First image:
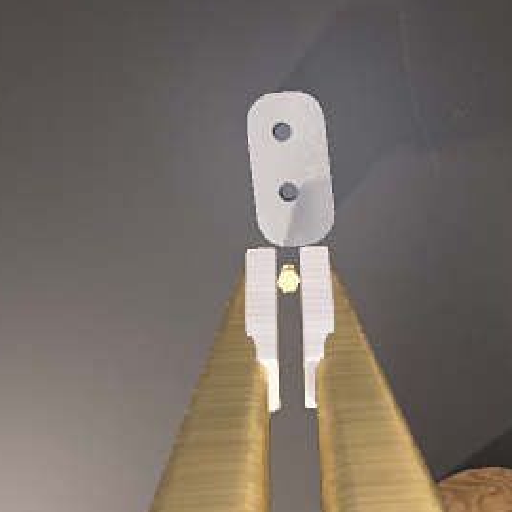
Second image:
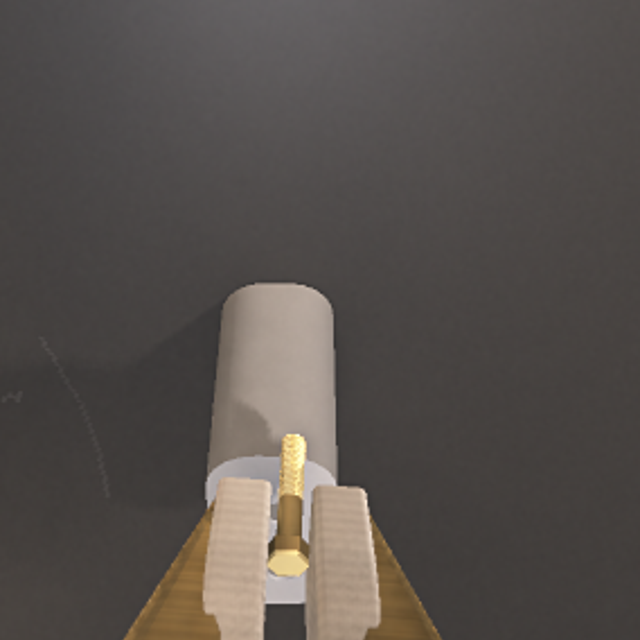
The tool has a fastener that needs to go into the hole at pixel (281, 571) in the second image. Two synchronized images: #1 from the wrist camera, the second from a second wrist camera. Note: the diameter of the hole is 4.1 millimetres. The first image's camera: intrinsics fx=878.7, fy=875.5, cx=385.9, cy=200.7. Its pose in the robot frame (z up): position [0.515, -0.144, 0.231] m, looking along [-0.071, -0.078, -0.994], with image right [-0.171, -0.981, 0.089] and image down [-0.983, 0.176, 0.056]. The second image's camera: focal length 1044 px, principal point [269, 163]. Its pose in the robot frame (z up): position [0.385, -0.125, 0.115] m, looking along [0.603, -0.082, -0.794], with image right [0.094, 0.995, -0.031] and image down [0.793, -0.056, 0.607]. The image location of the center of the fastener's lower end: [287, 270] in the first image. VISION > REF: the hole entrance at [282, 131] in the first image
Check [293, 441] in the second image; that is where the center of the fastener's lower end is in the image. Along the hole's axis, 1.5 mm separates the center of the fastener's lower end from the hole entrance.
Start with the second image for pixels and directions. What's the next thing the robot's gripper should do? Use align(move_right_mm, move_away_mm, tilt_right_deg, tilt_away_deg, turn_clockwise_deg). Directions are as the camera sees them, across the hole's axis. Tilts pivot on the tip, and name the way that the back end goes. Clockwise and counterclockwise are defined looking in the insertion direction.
align(-1.3, 31.2, 2, 0, 0)
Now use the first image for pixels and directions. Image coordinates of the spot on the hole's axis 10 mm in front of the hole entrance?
[280, 130]
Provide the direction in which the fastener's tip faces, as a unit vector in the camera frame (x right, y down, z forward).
[-0.12, -0.06, 0.99]
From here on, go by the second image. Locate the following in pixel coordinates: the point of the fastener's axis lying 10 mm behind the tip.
[290, 511]
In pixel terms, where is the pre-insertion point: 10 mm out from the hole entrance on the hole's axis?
[279, 638]
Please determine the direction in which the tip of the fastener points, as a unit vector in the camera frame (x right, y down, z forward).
[0.06, -0.60, 0.79]
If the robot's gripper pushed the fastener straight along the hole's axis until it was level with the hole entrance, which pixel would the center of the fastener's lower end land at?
[293, 431]
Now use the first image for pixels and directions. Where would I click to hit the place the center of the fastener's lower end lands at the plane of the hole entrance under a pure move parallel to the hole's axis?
[288, 269]
